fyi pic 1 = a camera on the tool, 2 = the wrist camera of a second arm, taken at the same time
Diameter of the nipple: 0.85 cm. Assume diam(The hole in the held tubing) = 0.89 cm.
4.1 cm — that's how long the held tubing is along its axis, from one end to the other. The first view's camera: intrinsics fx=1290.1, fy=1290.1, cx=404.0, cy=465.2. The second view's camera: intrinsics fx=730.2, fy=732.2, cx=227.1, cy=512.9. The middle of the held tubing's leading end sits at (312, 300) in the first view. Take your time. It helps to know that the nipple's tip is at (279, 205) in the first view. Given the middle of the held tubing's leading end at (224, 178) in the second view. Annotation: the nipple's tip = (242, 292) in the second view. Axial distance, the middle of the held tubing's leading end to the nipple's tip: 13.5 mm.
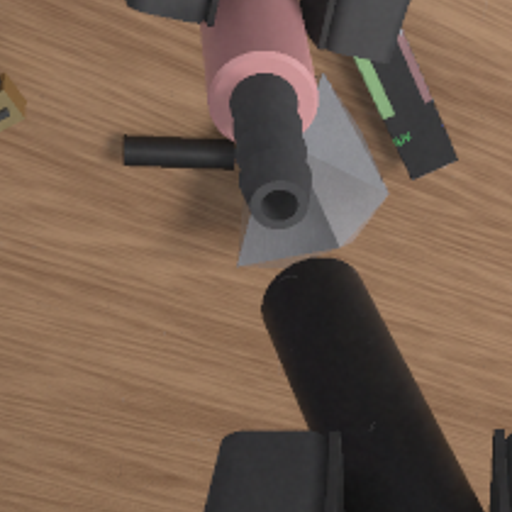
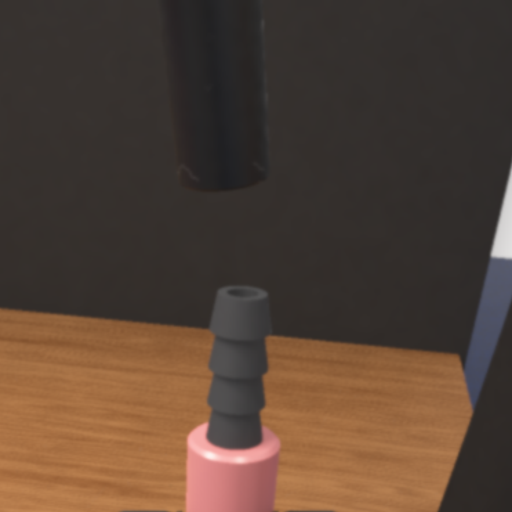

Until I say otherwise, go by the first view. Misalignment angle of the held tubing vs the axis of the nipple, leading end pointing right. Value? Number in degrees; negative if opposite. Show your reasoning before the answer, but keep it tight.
Leading end at (312, 300)
30 mm back along its center line: (399, 485)
If it were straight, that would be at (347, 509)
The difference has a component of 54.9 px right
At about 10.84 px/mm, that's 54.9 / 10.84 = 5.1 mm
Its tail end leans asin(5.1 / 30) = 10° that way, so its leading end points left
Answer: -10
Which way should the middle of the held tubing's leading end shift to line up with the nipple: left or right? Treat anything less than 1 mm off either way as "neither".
Left
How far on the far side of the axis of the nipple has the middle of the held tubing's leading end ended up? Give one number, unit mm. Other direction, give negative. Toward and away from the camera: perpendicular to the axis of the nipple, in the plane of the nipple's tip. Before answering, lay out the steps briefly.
The first view: leading end at (312, 300), nipple at (279, 205)
The second view: leading end at (224, 178), nipple at (242, 292)
Let g be the gap along the axis, d the offset away from the first view's camera, and s the offset to the right in the first view
s ≈ 2.0 mm
In the first view it looks 10.5 mm out along the axis: 0.59 g + 0.81 d - 0.01 s = 10.5
In the second view it looks 13.5 mm out along the axis: 0.97 g + 0.24 d - 0.11 s = 13.5
Solving: g = 13.3 mm, d = 3.3 mm
Answer: 3.3
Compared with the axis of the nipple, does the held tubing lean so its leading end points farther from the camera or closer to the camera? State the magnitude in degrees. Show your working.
If it were straight, the held tubing would be seen about 40° from end-on
It's seen about 38° from end-on
Its tail end leans 40 - 38 = 2° closer to the camera, so its leading end points farther from the camera
Answer: Farther, 2°
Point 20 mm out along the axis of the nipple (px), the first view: (297, 321)
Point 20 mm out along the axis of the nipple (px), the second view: (252, 122)
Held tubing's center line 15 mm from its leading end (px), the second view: (212, 37)
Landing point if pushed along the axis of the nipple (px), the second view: (220, 287)
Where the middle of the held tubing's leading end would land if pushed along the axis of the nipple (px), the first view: (300, 225)
